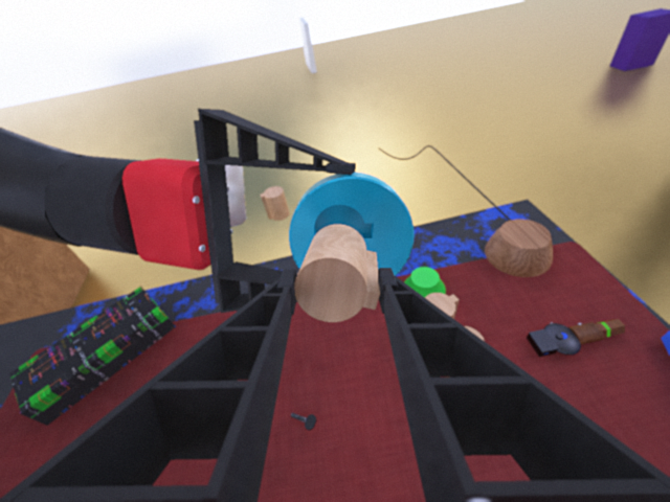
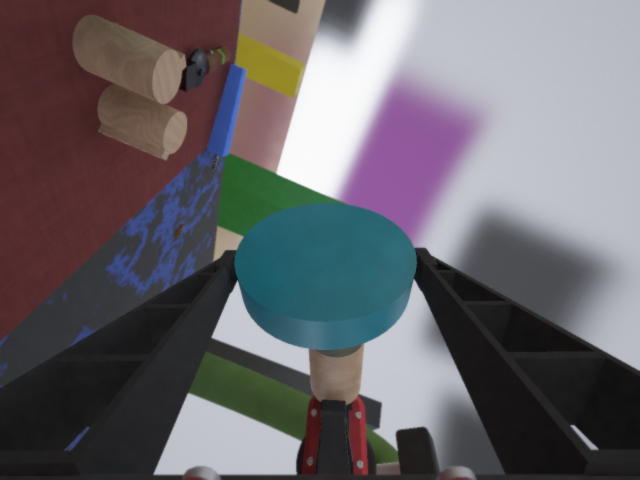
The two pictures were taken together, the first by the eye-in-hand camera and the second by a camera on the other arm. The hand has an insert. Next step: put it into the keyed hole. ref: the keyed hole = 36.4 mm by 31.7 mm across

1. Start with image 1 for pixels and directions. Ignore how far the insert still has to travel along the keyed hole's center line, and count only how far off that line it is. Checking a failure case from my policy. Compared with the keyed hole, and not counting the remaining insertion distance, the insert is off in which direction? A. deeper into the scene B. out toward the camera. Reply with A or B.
A
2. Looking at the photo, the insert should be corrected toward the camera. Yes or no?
Yes
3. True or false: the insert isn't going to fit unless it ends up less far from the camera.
True
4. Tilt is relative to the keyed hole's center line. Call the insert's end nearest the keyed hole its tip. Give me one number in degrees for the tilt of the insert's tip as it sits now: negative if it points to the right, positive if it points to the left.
-5°
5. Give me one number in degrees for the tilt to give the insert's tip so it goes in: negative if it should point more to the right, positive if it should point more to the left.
+5°
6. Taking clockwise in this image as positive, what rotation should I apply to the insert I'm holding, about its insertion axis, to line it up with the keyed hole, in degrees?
-9°
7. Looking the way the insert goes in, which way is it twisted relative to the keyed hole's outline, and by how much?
Clockwise, 9°
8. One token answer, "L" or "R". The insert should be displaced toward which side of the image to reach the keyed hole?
R
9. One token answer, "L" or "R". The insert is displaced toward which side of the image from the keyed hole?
L
